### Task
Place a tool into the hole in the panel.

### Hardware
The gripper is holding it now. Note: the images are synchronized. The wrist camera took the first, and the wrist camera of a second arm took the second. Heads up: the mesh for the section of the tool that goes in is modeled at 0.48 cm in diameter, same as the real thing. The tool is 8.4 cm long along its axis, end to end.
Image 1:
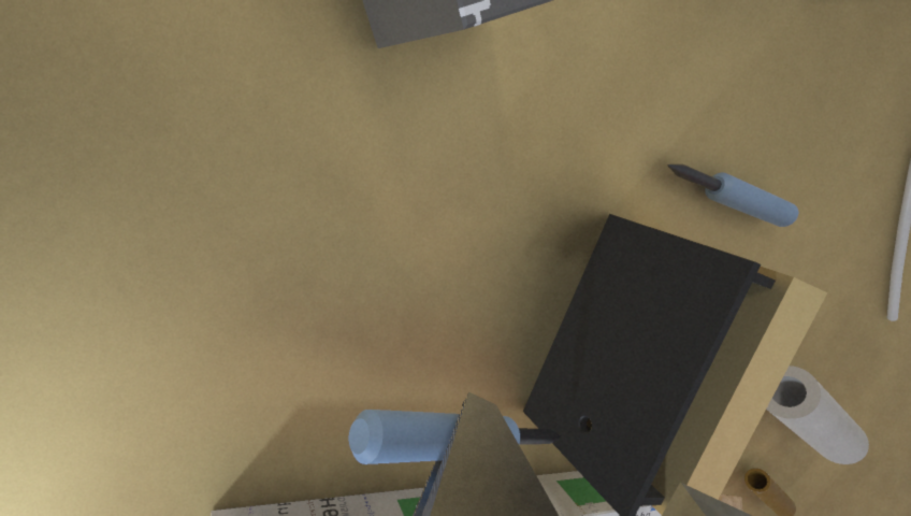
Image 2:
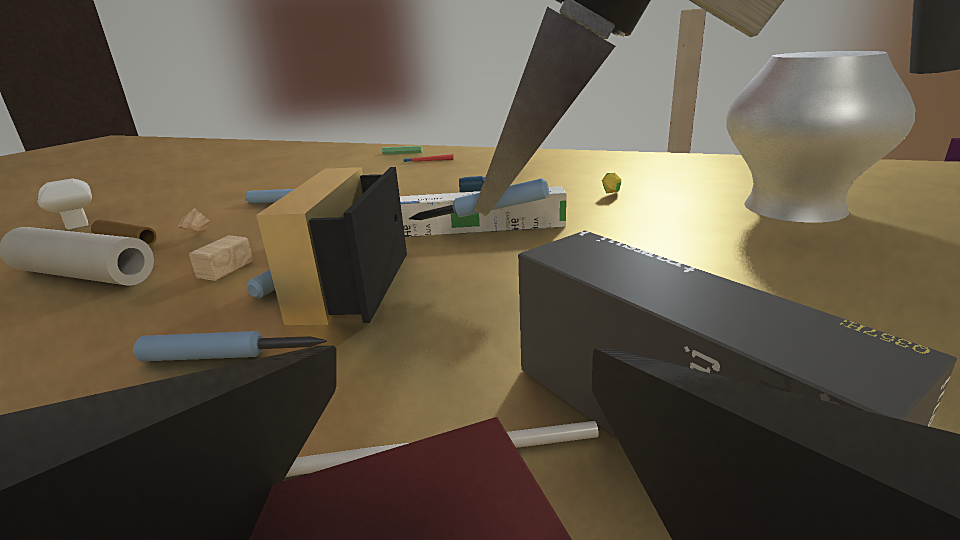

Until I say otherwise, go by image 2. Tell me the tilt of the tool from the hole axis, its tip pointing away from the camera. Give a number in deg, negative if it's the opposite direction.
+10

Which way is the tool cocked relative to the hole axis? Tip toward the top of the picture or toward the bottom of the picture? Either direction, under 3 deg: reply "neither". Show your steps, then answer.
Tip at (408,218)
50 mm back along its center line: (489,200)
If it were straight, that would be at (493,216)
The difference has a component of 15.7 px toward the top of the picture
At about 1.76 px/mm, that's 15.7 / 1.76 = 8.9 mm
Its rear end leans asin(8.9 / 50) = 10° that way, so its tip points toward the bottom of the picture
=> Down

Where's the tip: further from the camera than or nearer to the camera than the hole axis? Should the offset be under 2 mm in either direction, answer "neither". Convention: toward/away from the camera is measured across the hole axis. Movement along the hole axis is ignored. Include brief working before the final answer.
Image 2: tip at (408,218), hole at (396,218)
Image 1: tip at (559,436), hole at (585,424)
Let g be the gap along the axis, d the offset away from image 2's camera, and s the offset downward in image 2
s ≈ 0.4 mm
In image 2 it looks 7.5 mm out along the axis: 0.97 g + 0.26 d = 7.5
In image 1 it looks 4.4 mm across the axis (down is positive): 0.64 d - 0.77 s = 4.4
Solving: g = 5.8 mm, d = 7.4 mm
=> Further

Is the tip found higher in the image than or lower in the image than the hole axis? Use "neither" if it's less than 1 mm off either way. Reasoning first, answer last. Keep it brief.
Tip at (408,218), hole at (396,218)
Gap along the axis ≈ 5.8 mm
Pushed straight in, it lands at (399,219)
Its miss has a component of 0.7 px toward the bottom of the picture
Scale that way ≈ 1.72 px/mm
Offset = 0.7 / 1.72 = 0.4 mm
=> neither
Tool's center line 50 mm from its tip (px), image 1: (461,436)
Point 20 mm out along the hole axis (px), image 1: (541,420)
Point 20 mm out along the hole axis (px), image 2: (430,217)
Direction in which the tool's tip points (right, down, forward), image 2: [-0.94, 0.17, 0.29]
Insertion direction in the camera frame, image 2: [-0.99, 0.02, 0.10]
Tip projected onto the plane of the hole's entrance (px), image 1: (571,437)

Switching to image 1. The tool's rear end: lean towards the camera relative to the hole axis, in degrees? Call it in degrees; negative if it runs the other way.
+14

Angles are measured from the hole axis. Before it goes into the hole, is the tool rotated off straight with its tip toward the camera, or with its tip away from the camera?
It's rotated with its tip away from the camera.
